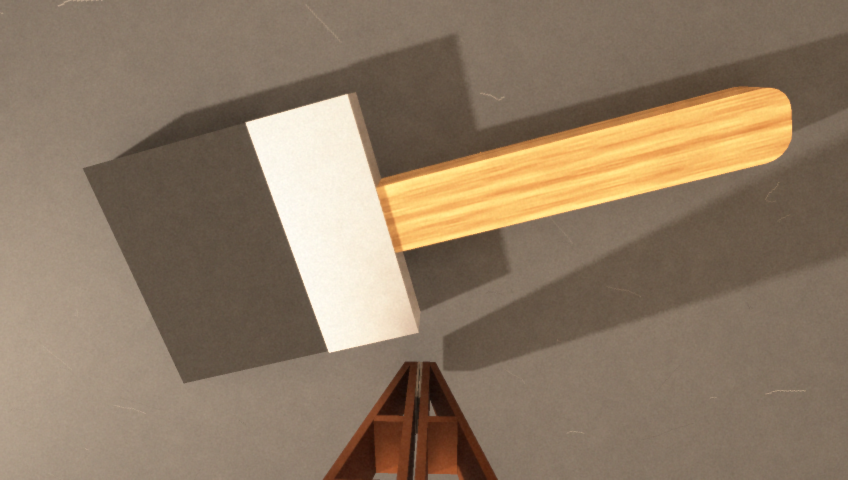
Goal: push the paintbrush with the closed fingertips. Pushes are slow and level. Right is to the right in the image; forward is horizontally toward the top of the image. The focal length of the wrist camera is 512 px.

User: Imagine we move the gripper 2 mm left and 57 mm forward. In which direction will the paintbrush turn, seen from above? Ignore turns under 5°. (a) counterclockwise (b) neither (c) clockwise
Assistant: a

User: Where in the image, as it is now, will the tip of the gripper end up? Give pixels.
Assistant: [413, 193]

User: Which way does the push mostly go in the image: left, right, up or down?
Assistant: up

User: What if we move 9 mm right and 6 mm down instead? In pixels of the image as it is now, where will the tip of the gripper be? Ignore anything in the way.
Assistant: [448, 370]

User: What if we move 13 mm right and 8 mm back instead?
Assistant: [462, 402]

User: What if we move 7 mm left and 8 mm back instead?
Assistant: [396, 401]
